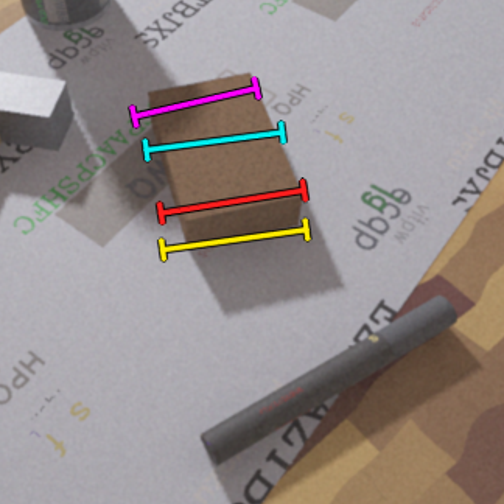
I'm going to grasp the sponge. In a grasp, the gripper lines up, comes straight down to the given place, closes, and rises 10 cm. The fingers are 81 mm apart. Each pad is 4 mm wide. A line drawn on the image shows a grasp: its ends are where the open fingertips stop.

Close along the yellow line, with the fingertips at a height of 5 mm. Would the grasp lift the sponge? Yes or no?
No
